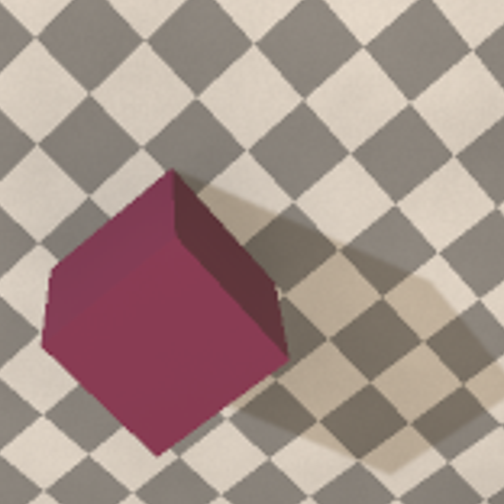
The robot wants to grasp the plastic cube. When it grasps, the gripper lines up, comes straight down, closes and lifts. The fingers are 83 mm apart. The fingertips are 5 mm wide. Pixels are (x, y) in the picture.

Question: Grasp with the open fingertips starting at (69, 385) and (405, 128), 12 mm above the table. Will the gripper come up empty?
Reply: No.
